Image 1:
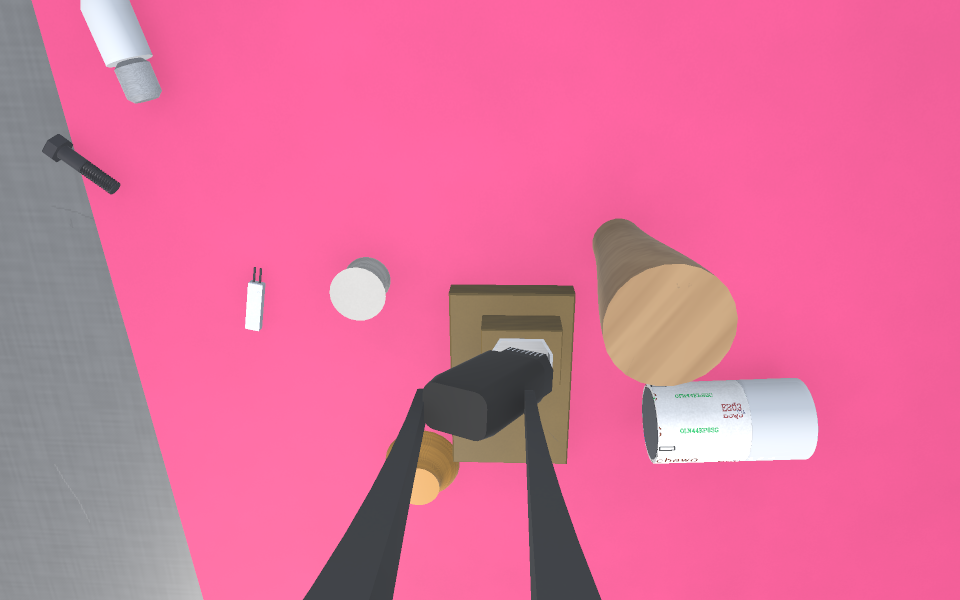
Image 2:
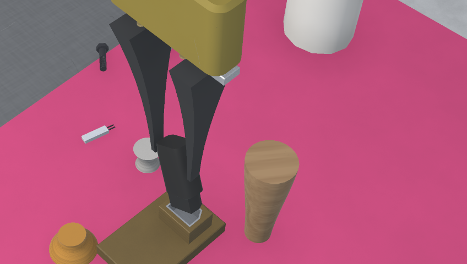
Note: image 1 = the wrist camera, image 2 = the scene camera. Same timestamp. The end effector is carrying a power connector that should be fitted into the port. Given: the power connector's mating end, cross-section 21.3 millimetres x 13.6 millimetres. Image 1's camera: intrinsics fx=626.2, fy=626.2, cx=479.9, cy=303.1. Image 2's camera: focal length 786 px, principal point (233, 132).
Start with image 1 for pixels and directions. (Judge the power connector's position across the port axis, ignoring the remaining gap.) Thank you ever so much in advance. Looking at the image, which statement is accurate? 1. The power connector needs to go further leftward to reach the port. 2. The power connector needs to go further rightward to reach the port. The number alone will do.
1

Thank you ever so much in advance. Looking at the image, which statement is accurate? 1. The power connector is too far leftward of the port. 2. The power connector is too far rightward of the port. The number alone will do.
2

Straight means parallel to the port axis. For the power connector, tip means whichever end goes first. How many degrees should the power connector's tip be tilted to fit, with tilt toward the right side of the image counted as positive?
-27.1°

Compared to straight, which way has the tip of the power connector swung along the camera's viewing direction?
Away from the camera
